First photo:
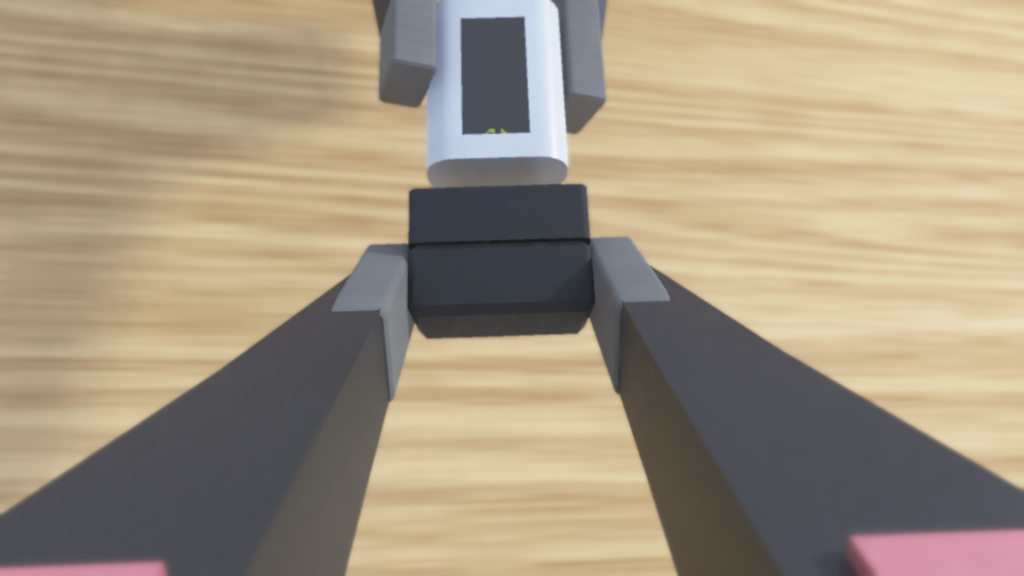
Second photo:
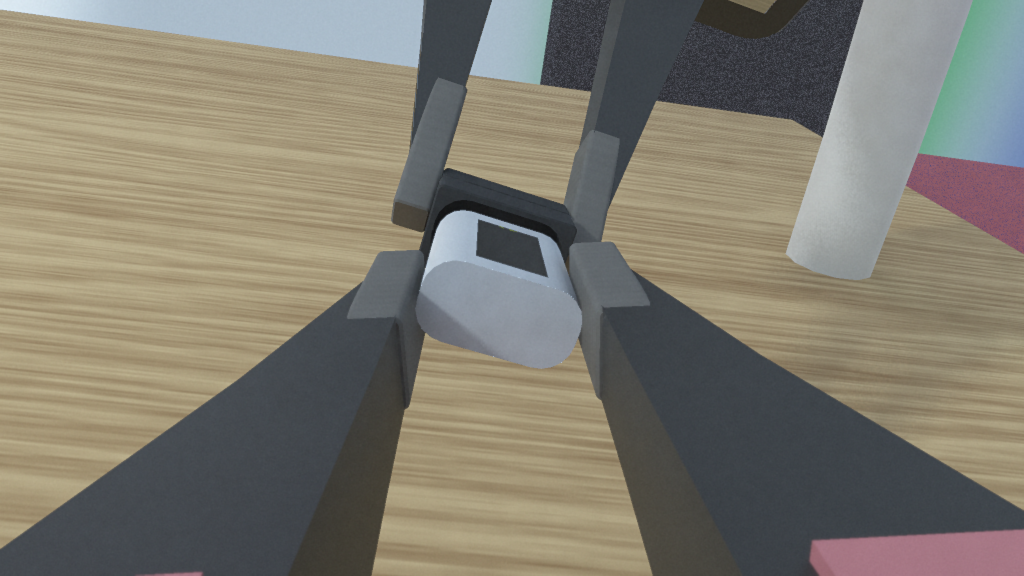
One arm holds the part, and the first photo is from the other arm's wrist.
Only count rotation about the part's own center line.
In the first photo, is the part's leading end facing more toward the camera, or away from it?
Toward

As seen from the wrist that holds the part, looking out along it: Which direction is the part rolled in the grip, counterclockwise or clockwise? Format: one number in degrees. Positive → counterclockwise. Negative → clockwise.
-20
